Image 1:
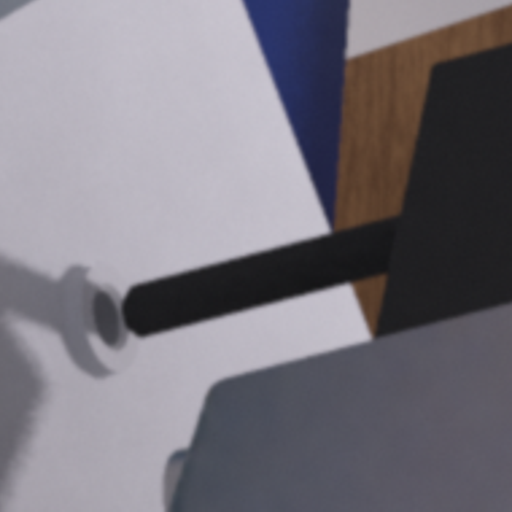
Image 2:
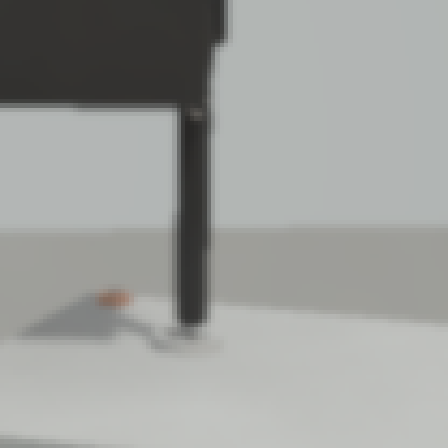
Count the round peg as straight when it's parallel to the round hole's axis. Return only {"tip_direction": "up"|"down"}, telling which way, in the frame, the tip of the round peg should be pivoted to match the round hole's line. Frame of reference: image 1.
{"tip_direction": "down"}
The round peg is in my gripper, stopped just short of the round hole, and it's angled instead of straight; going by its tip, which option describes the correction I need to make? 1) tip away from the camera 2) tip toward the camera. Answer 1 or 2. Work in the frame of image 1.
1
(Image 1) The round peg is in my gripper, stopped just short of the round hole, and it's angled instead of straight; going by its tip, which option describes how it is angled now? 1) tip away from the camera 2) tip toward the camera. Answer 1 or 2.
2
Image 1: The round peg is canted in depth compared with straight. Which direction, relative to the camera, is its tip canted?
Toward the camera
